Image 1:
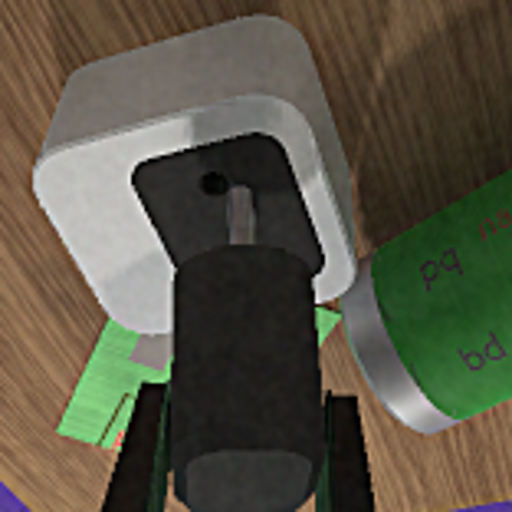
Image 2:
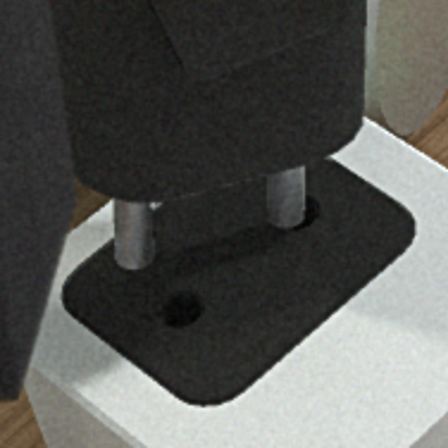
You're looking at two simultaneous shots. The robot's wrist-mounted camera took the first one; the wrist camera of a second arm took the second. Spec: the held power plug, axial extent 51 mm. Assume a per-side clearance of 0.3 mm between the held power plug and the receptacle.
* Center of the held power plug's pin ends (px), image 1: x=239, y=225
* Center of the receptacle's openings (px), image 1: x=231, y=222
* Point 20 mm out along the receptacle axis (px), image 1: x=224, y=297
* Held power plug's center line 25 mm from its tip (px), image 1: x=243, y=343
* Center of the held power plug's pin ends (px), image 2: x=211, y=239
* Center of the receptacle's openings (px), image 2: x=239, y=259
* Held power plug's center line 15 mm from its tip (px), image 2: x=209, y=138
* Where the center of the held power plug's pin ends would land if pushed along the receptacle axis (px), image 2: x=216, y=258
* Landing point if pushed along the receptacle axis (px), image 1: x=239, y=213
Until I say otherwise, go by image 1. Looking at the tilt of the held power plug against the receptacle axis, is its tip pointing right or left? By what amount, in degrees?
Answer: 5° left
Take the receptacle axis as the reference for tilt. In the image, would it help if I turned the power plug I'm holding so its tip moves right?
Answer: Yes
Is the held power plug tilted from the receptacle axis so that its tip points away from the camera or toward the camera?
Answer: Toward
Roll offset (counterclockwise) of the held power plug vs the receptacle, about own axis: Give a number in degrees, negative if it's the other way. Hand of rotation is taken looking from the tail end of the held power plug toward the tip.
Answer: -20
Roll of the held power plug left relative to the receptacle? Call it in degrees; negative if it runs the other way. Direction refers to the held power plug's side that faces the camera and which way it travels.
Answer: -20
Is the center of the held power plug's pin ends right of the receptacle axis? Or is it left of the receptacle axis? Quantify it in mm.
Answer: 1.5 mm right
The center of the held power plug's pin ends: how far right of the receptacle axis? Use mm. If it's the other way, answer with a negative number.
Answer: 1.5
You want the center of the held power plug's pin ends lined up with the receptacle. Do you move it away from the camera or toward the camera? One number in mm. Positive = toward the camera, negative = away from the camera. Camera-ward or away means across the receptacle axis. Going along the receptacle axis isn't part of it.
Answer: -2.4
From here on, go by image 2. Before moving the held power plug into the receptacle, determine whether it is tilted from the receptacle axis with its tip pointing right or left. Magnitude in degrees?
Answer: 10° left
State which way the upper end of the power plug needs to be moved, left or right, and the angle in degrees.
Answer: Left, 10 degrees
